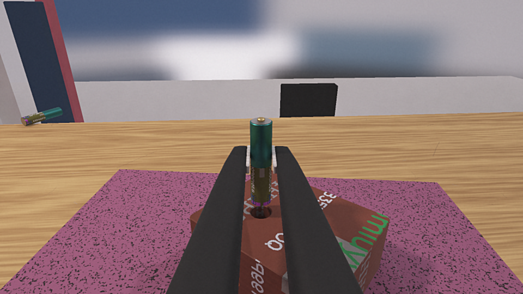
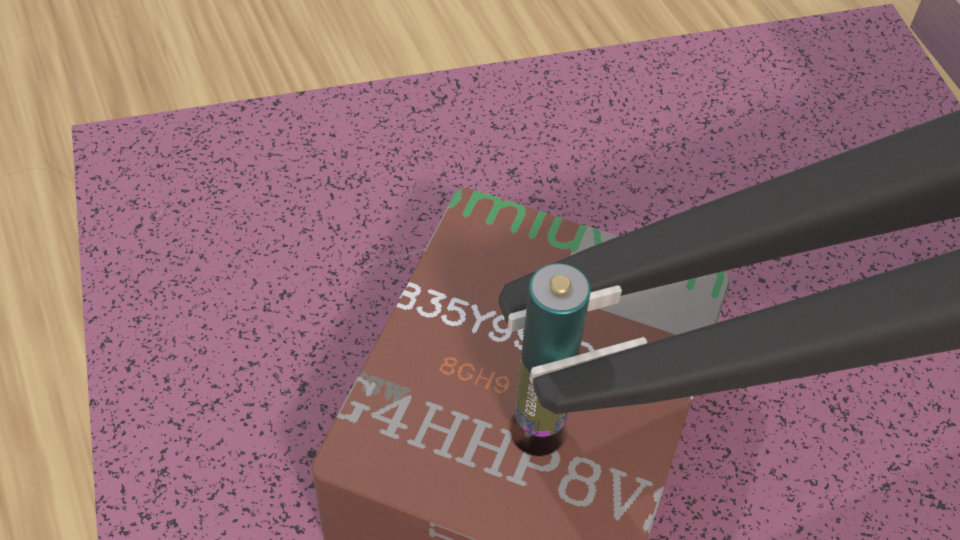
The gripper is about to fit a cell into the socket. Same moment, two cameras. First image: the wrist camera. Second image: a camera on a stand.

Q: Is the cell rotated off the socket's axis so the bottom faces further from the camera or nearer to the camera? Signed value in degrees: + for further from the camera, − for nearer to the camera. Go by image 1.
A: 0
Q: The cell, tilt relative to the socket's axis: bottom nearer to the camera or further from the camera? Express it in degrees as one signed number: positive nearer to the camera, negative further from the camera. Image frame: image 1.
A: 0
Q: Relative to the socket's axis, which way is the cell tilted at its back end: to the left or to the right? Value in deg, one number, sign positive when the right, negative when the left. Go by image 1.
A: 0
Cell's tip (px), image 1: (260, 200)
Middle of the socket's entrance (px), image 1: (260, 211)
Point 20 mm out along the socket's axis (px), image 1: (261, 179)
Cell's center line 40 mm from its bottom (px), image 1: (261, 128)
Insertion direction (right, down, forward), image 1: [-0.01, 0.91, 0.43]
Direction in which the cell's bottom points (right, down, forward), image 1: [0.00, 0.91, 0.42]
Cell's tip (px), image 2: (540, 413)
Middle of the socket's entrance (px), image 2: (537, 430)
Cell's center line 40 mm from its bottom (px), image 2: (558, 300)
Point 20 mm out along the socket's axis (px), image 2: (546, 379)
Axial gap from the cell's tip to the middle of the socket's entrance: 6.9 mm
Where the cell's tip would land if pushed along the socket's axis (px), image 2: (538, 430)
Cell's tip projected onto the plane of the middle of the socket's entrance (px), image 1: (260, 211)
